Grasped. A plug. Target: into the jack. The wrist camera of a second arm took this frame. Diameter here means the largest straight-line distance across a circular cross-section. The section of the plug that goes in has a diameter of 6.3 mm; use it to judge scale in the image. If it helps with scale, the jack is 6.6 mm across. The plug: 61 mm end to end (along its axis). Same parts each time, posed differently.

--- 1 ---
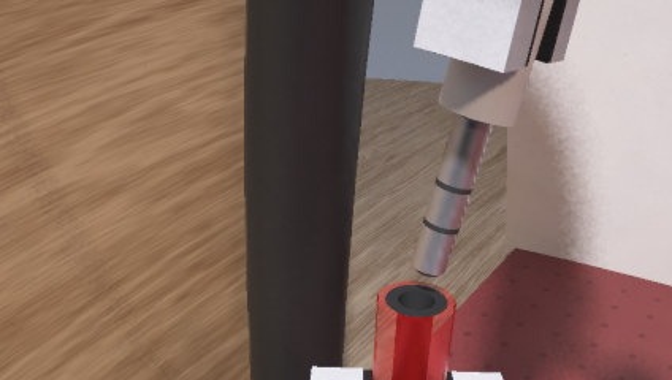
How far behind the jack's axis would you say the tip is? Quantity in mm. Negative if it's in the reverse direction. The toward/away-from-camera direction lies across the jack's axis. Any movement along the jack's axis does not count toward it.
3.2
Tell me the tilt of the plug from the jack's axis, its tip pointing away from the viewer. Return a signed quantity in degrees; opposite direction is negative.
-2
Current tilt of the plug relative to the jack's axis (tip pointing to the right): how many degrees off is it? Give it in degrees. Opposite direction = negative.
-11
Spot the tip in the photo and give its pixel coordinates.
[426, 270]

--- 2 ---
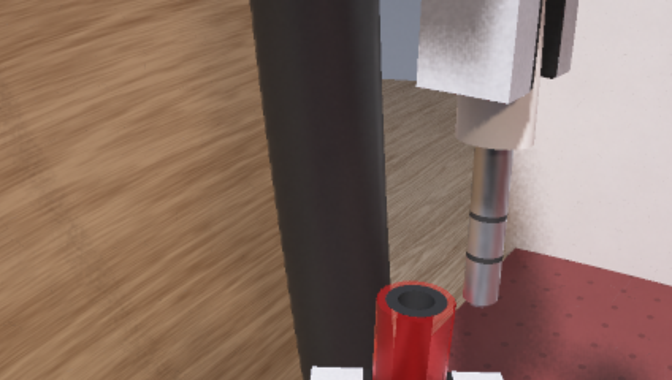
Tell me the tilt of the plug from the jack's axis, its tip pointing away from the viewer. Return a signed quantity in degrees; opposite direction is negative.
-1
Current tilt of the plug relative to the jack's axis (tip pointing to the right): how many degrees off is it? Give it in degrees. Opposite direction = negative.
2
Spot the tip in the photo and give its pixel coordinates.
[479, 301]

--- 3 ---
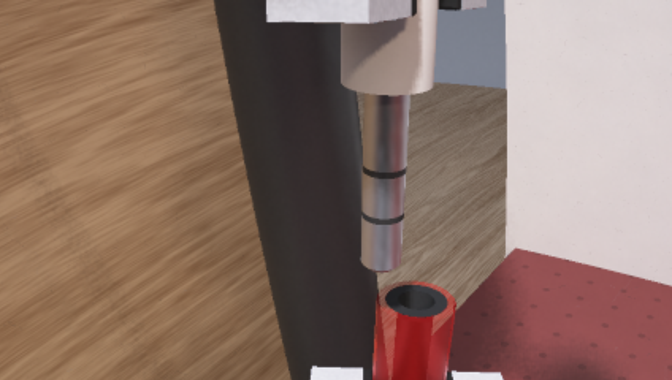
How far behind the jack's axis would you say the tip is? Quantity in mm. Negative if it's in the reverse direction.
-8.1
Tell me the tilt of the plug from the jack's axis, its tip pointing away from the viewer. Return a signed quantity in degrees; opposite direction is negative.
4
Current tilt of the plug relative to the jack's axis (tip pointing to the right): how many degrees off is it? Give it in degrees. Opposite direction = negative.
1
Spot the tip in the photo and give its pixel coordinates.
[380, 265]

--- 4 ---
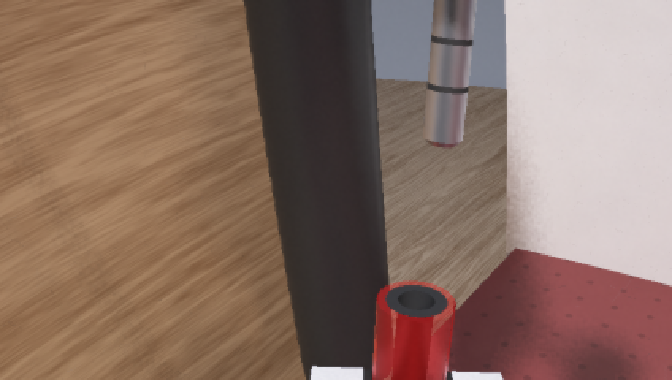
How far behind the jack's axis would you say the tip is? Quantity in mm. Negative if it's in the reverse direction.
1.7
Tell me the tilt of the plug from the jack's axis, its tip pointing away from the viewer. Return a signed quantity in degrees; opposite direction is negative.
-2
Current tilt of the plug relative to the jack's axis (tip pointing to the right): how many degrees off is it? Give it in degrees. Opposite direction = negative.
-1
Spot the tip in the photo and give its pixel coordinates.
[442, 143]

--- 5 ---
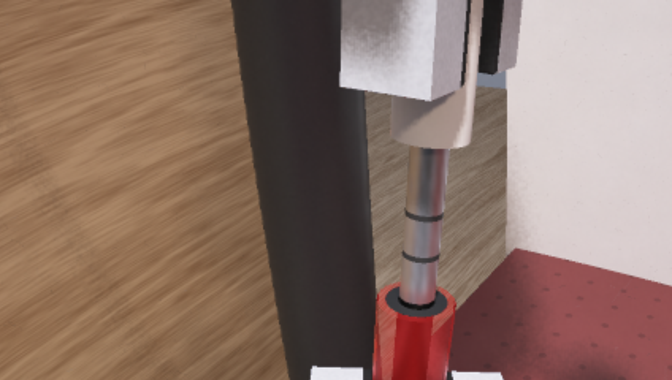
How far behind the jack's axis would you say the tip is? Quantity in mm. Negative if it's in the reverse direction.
0.0
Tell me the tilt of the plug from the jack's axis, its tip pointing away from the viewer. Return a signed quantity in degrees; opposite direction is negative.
0
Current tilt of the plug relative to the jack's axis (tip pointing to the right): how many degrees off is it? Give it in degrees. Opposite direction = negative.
0
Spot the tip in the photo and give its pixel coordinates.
[416, 299]

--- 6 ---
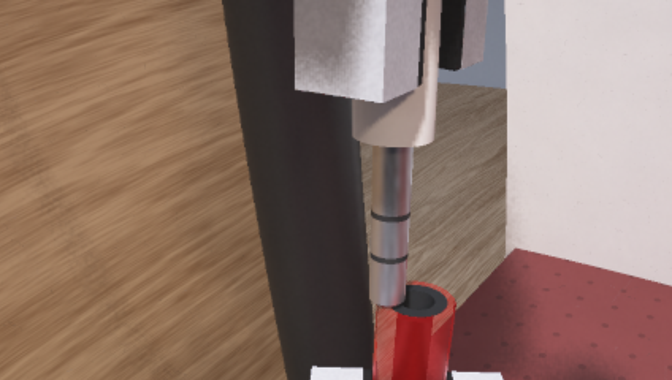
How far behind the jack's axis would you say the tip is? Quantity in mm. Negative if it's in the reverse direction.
-1.6
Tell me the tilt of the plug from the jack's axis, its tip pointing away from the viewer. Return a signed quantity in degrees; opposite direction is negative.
-1
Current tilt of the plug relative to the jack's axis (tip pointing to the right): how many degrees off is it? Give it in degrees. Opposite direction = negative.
1
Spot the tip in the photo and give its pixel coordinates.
[386, 301]

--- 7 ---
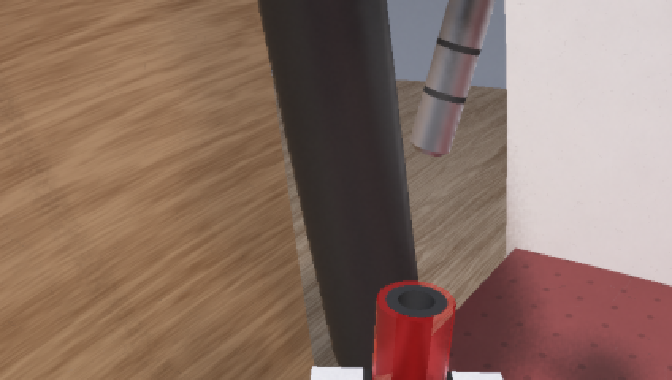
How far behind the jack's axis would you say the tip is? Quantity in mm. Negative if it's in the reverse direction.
-3.7
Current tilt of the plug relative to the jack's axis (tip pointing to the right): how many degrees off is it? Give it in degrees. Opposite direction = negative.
-11
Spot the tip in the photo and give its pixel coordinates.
[428, 150]

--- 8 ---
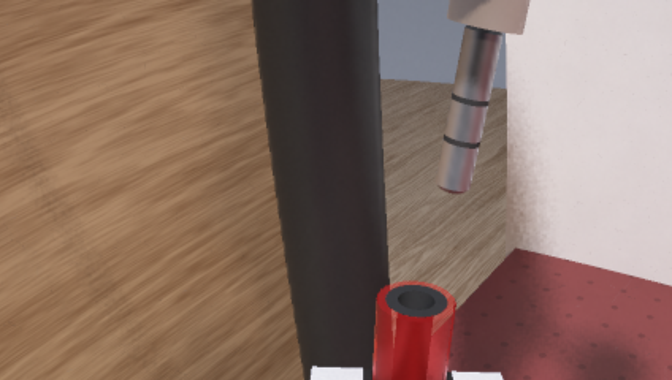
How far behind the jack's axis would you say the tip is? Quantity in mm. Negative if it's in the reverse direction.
10.5
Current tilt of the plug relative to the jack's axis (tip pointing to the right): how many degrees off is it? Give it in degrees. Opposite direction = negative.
-6
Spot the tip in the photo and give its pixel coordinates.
[451, 189]
